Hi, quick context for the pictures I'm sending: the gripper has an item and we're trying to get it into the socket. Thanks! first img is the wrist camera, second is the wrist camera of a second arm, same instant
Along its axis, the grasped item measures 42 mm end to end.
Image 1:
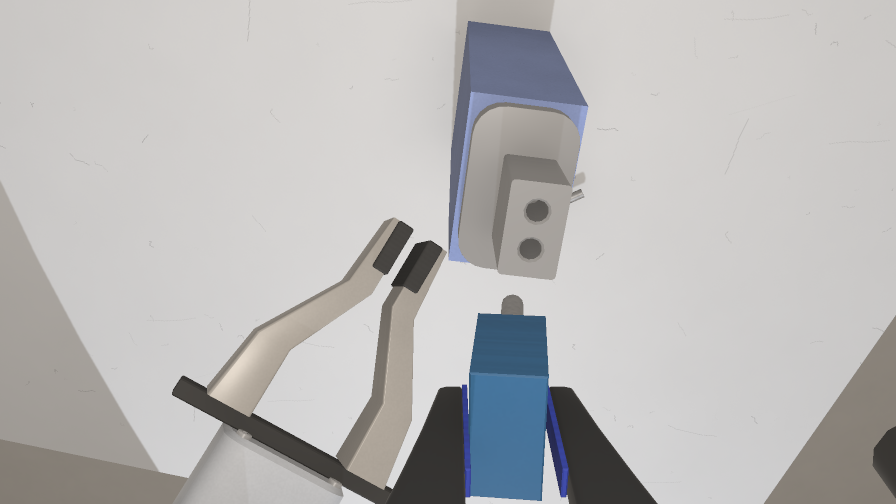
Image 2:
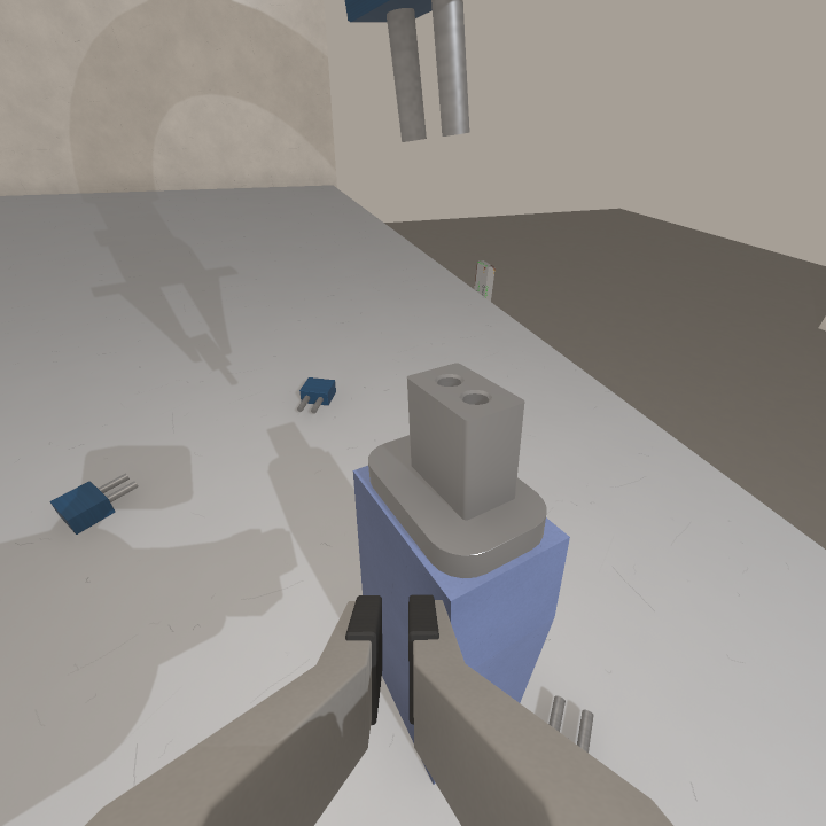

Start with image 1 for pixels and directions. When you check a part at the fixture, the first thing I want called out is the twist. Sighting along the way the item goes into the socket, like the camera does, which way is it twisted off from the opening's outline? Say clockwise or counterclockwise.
counterclockwise

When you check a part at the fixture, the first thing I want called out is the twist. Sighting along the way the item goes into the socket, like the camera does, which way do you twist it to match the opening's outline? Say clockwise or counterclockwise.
clockwise

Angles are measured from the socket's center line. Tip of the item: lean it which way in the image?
Left

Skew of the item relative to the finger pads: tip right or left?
Right

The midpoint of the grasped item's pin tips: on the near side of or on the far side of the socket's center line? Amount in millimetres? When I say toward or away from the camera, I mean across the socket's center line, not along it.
0 mm

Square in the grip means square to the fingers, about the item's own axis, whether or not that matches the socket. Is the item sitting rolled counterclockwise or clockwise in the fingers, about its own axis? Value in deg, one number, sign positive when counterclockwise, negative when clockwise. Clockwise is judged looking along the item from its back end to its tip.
0.0

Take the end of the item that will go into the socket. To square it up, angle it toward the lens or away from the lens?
Toward the lens

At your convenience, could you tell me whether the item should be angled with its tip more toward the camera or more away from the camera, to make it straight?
Toward

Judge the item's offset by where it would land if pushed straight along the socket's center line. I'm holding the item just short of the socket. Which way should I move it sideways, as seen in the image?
Right.

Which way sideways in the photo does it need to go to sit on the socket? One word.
right
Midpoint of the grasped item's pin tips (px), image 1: [511, 328]
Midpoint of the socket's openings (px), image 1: [534, 231]
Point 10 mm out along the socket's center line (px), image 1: [538, 243]
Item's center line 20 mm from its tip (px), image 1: [509, 374]
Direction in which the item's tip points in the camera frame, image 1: [0.10, -0.35, 0.93]
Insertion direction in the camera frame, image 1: [0.00, -0.37, 0.93]
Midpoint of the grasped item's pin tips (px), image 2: [433, 137]
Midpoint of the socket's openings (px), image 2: [462, 388]
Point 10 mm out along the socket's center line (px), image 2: [462, 352]
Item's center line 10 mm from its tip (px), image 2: [427, 68]
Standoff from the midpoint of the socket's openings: 55 mm
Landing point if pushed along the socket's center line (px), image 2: [437, 406]
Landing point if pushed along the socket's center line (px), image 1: [496, 241]

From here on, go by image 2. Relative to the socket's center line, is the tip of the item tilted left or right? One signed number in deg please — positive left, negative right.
-4.9

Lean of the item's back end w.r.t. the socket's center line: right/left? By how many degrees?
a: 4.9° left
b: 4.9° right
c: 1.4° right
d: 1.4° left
a
